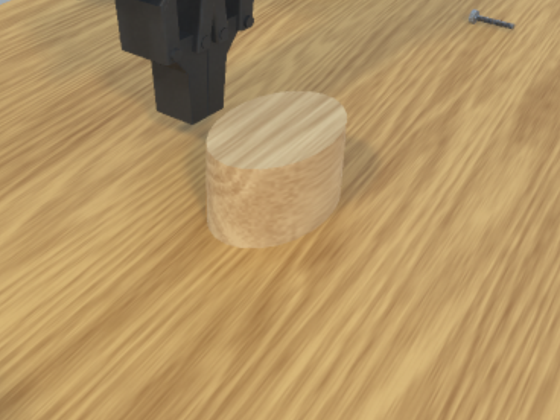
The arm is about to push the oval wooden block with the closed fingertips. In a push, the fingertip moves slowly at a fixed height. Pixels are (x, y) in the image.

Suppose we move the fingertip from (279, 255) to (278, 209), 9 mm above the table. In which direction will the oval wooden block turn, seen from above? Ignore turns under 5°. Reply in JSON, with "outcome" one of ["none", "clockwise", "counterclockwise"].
{"outcome": "none"}
